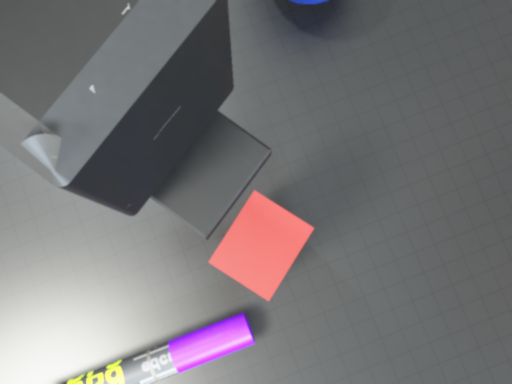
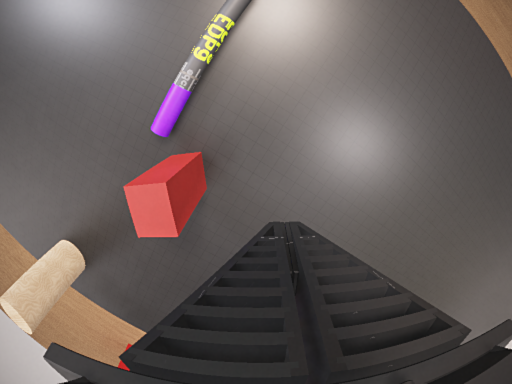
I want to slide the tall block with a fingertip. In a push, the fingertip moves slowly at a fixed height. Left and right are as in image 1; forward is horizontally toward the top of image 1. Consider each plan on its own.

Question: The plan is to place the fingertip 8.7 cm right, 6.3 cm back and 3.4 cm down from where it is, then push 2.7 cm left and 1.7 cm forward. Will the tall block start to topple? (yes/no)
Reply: yes

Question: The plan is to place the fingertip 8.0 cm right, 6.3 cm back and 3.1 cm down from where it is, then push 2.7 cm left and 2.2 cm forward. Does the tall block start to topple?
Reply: Yes
